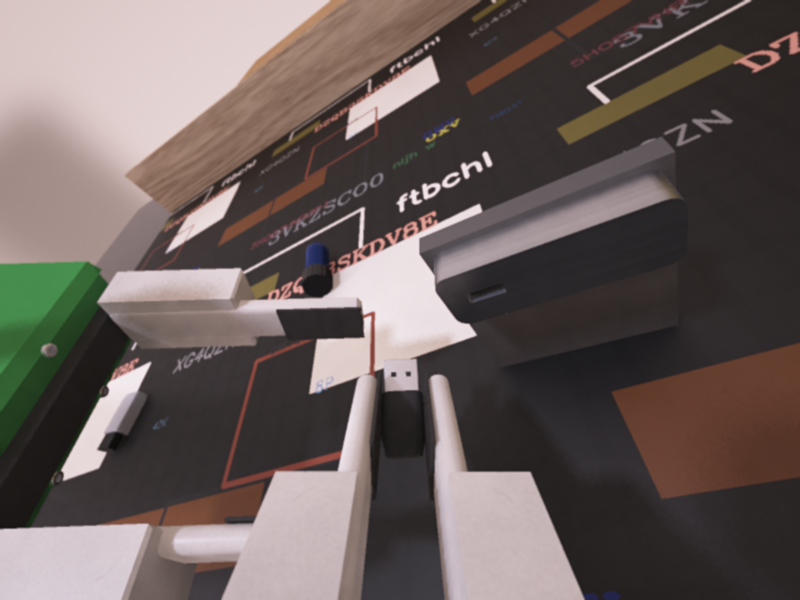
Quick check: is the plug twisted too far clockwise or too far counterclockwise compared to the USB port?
clockwise
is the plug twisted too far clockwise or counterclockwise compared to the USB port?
clockwise
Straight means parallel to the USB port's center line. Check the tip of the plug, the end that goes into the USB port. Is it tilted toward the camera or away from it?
Toward the camera
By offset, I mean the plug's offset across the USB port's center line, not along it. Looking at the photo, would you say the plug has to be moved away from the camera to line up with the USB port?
No
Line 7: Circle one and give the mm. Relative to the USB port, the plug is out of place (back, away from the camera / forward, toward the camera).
Back, away from the camera, 23.0 mm
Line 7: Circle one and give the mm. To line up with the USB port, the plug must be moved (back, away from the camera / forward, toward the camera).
Forward, toward the camera, 23.0 mm
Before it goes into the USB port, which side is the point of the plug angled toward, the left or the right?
It's angled toward the left.
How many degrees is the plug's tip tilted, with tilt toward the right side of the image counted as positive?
-3°
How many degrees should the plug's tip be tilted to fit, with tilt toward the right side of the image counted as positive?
3°
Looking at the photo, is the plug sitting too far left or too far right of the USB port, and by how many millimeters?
Too far left, 31.1 mm
